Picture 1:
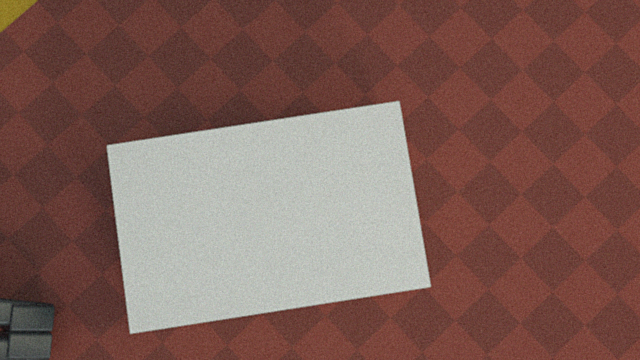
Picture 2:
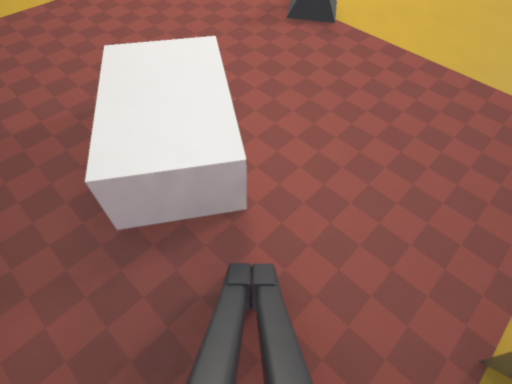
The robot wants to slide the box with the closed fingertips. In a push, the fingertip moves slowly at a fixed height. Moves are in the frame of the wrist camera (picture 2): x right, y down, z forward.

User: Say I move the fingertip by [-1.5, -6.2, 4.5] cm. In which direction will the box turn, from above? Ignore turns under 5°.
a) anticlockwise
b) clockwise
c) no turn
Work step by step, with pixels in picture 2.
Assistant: The push goes from [251, 275] to [228, 158].
In picture 2, it goes mostly up.
The center of mass is at [171, 122]. Projected to the push's height, it's at [175, 140].
The push's line passes right of the center of mass.
Pushing up, right of the center of mass, turns it counterclockwise.
Answer: a
